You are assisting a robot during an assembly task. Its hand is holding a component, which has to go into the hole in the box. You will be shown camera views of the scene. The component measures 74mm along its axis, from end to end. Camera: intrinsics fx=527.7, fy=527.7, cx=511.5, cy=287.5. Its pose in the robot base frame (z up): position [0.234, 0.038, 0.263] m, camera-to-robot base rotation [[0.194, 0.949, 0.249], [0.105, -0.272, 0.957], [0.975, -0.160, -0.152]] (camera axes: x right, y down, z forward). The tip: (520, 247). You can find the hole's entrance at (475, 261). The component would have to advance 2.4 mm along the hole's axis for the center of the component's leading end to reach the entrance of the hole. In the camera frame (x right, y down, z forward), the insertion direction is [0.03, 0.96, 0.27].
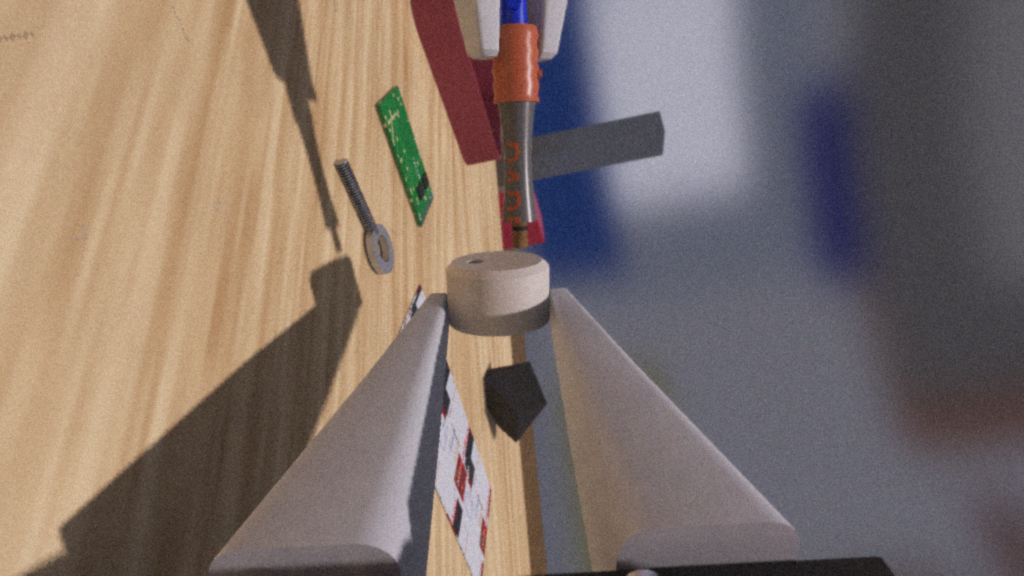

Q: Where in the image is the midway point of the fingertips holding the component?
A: (512, 59)
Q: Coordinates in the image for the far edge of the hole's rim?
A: (475, 259)
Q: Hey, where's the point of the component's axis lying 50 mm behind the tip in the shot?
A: (515, 70)
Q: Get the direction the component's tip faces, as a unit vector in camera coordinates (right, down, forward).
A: [0.03, 0.96, 0.27]
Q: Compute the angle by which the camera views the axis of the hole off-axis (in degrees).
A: 77°
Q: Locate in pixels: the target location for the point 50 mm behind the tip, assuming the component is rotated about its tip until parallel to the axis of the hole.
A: (515, 70)
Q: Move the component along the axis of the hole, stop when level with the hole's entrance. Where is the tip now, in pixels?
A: (520, 254)
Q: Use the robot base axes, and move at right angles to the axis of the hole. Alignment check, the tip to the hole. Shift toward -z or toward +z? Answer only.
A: -z
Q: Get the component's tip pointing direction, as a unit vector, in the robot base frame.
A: [0.99, 0.00, -0.16]
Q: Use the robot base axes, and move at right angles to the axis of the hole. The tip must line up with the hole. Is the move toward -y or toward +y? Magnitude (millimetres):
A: -y, 8.8 mm
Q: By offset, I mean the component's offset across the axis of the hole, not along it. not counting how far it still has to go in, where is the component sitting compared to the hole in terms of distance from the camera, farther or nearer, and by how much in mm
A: farther, 7.0 mm
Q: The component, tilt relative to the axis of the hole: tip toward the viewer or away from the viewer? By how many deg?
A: 0°
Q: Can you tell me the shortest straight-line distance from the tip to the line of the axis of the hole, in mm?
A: 15.2 mm
